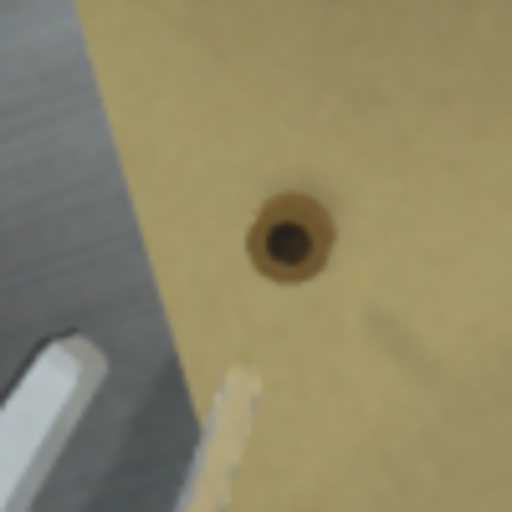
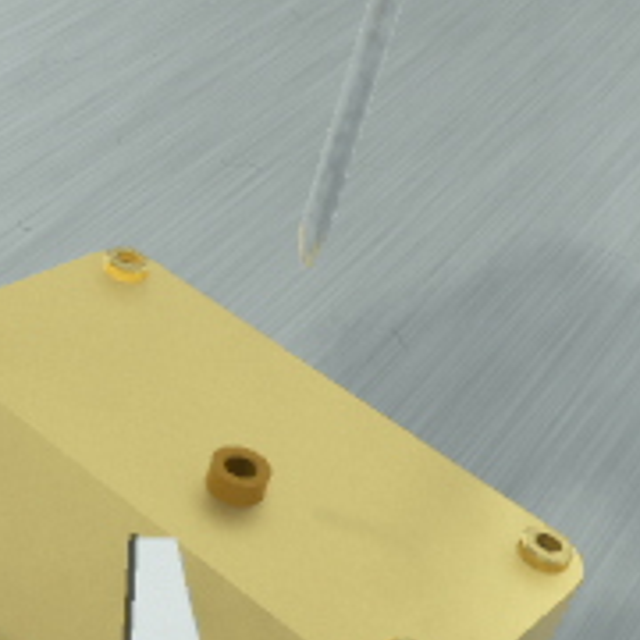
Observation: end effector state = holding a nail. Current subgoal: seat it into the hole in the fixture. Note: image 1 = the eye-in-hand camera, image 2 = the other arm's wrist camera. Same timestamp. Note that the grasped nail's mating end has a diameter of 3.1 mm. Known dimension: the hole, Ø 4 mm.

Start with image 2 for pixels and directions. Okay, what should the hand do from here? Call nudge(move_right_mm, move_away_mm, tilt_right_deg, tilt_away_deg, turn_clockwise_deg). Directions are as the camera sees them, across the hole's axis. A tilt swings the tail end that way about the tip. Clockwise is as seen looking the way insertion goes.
nudge(0.2, -0.3, 0, 0, 0)
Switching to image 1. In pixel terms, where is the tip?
(249, 363)
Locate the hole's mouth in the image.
(288, 245)
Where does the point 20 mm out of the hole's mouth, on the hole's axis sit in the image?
(259, 331)
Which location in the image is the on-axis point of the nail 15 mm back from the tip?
(222, 443)
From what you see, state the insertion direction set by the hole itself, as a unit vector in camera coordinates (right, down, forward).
[0.00, -0.40, 0.92]
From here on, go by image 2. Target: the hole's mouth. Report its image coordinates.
(241, 465)
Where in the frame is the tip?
(301, 270)
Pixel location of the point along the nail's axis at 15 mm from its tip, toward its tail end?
(340, 145)
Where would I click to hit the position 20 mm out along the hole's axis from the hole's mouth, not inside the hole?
(285, 326)
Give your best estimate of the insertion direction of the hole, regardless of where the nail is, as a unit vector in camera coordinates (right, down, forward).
[-0.22, 0.78, 0.58]
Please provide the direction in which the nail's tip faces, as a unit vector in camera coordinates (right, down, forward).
[-0.21, 0.78, 0.58]
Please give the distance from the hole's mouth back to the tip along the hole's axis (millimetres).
27.2
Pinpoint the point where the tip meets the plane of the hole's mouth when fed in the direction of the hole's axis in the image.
(240, 464)
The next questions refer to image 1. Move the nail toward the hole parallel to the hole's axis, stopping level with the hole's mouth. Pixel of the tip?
(289, 242)
